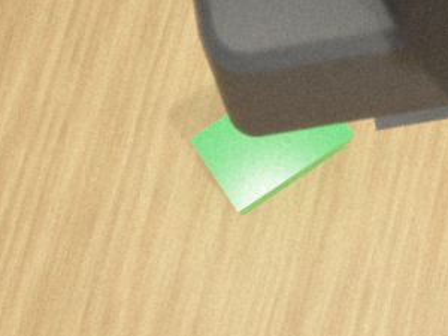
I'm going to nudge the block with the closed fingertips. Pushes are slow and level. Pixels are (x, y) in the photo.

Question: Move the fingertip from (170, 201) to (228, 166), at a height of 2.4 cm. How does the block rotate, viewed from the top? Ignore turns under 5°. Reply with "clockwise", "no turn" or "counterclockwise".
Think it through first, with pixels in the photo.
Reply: In the photo, it goes mostly right.
The center of mass is at (272, 143).
The push's line passes through the center of mass.
Pushing right, through the center of mass, slides it with almost no turn.
Answer: no turn
